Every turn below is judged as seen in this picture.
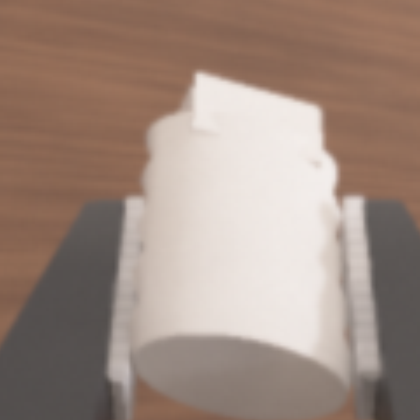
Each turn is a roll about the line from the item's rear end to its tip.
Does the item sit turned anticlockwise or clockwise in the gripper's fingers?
Clockwise

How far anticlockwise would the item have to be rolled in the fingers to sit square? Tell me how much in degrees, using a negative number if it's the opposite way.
20.2
